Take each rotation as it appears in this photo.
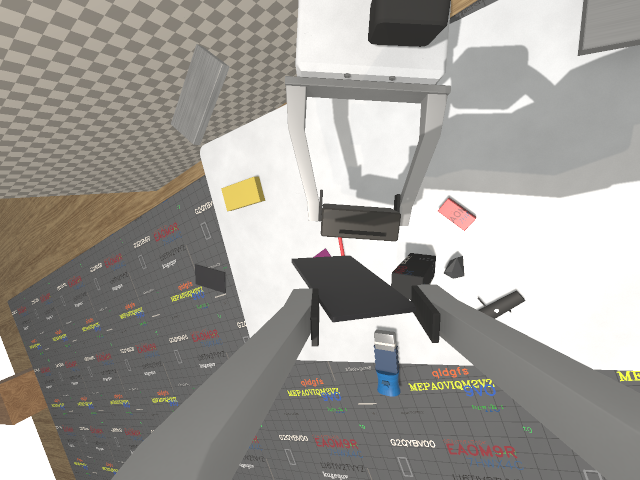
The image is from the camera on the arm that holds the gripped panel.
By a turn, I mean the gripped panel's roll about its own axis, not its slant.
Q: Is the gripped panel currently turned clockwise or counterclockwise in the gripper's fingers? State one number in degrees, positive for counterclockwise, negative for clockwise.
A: -5

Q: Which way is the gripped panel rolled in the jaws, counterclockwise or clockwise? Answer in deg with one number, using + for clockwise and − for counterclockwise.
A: 5
